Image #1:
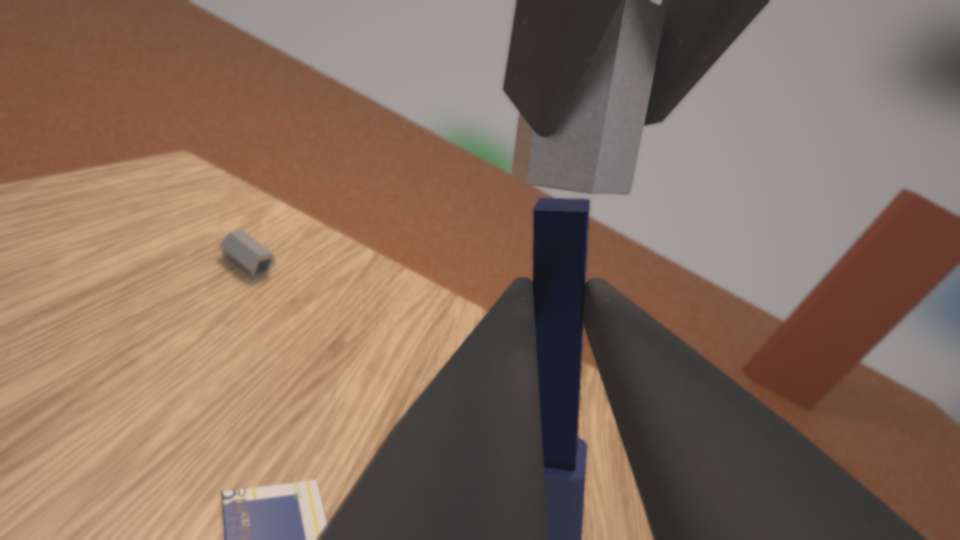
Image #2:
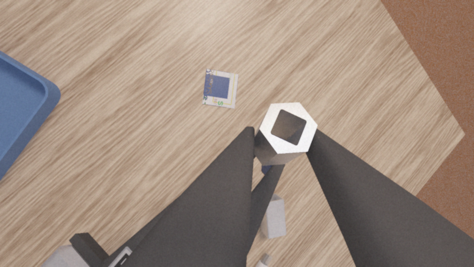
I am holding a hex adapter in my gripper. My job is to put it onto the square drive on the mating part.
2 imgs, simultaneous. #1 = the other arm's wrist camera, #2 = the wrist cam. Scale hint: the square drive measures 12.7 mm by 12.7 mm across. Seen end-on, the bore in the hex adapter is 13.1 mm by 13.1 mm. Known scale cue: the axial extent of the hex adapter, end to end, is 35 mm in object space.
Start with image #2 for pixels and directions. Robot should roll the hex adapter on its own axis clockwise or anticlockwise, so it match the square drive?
clockwise
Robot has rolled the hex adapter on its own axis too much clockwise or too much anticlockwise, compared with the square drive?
anticlockwise
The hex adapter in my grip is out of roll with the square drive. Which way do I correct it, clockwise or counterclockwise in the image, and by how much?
Clockwise, by 24°.
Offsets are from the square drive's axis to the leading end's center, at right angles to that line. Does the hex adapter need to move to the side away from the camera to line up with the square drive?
Yes
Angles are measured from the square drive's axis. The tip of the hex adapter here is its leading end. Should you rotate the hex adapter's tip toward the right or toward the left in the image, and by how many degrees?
Toward the right, 10°
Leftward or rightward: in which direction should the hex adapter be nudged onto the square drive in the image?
Rightward
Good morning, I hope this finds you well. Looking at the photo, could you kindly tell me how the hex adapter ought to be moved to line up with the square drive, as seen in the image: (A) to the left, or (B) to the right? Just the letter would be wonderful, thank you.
B
